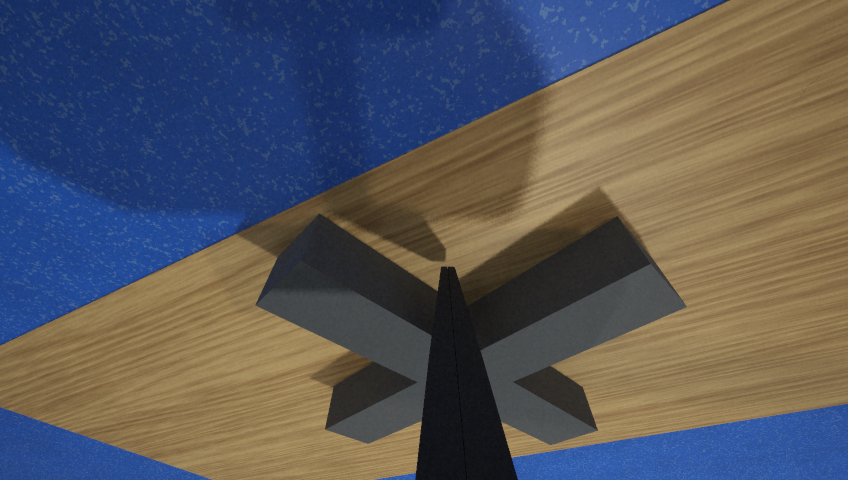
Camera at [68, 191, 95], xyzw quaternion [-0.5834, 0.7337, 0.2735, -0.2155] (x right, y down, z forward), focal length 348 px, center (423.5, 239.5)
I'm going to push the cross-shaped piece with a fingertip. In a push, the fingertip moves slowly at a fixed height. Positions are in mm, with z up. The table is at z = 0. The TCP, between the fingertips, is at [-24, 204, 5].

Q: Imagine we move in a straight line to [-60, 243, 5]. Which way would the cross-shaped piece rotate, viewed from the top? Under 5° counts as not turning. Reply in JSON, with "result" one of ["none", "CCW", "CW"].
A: {"result": "CCW"}

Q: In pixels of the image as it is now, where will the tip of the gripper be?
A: [376, 338]
